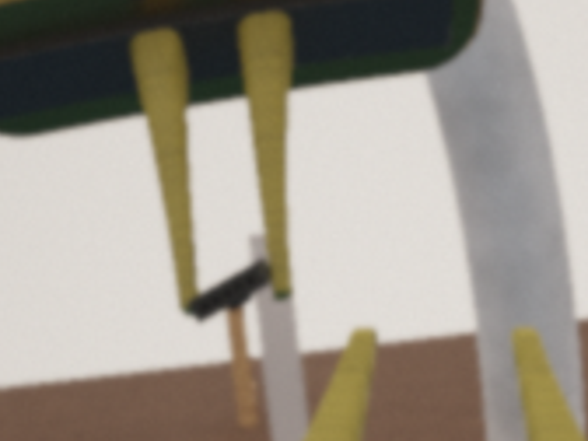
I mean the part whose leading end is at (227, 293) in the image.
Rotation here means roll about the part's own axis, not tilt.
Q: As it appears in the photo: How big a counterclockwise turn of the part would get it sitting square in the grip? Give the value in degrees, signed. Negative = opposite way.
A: -20

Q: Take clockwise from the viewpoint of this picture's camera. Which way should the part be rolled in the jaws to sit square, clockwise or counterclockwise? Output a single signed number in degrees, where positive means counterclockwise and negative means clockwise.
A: -20

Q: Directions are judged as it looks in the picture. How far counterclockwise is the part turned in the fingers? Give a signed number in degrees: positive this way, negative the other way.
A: 20
